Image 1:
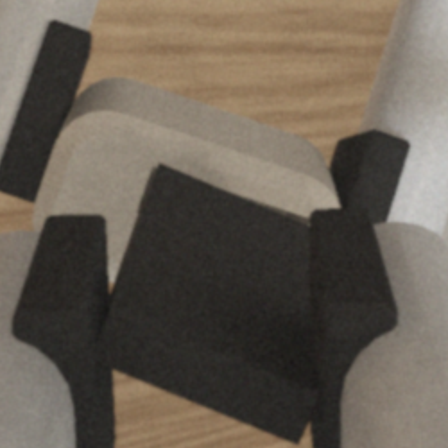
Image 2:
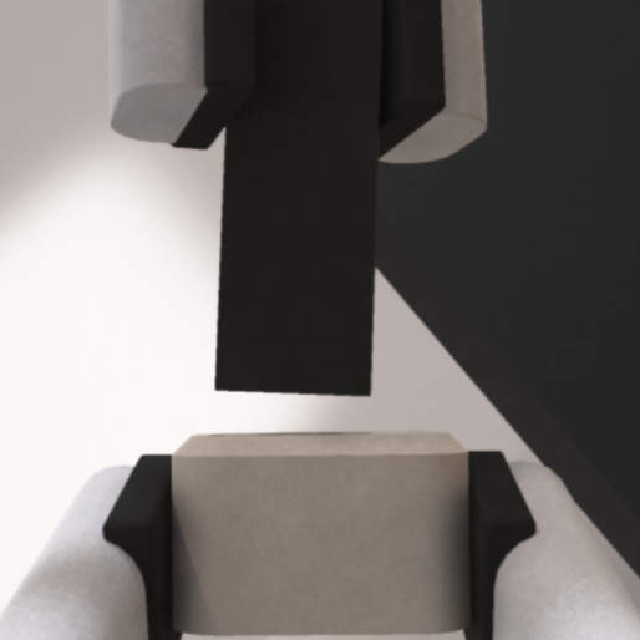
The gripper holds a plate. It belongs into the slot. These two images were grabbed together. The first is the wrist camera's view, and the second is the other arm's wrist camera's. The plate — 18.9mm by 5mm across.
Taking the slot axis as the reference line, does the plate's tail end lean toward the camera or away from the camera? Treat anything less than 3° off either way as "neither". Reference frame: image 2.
neither

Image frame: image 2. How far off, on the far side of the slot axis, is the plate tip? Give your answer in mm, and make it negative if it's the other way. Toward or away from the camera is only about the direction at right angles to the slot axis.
-1.8

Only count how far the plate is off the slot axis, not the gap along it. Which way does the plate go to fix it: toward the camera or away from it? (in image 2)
Away from the camera, 1.8 mm.

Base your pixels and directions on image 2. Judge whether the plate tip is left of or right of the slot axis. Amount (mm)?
0.3 mm right

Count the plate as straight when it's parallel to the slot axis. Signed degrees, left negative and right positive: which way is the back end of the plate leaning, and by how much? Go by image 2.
+2.6°

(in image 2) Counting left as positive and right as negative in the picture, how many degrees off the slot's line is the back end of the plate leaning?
-2.6°

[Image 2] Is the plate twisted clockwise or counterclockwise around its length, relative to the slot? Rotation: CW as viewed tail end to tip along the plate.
Clockwise

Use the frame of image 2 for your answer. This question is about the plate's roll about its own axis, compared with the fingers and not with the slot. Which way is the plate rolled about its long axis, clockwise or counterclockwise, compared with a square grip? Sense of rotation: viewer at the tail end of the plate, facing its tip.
Clockwise

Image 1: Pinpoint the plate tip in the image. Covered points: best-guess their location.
(225, 212)

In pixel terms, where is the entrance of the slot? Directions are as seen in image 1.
(223, 215)

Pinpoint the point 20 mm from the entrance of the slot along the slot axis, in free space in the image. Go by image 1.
(224, 270)

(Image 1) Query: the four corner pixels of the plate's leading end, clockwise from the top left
(159, 161), (309, 225), (291, 263), (142, 200)

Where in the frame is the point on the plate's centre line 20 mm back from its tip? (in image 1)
(219, 265)

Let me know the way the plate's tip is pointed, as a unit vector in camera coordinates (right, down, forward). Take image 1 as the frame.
[0.00, -0.18, 0.98]

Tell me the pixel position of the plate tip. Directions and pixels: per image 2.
(293, 394)

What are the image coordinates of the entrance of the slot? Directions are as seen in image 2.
(291, 434)

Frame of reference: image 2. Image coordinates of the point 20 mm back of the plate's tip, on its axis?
(299, 233)

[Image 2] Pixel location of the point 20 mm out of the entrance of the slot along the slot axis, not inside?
(290, 274)

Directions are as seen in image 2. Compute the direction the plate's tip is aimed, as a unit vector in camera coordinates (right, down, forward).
[-0.04, 1.00, -0.07]

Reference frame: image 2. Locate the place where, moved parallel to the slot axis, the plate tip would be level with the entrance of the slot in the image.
(293, 434)

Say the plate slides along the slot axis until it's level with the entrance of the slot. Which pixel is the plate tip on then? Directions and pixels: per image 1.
(225, 200)
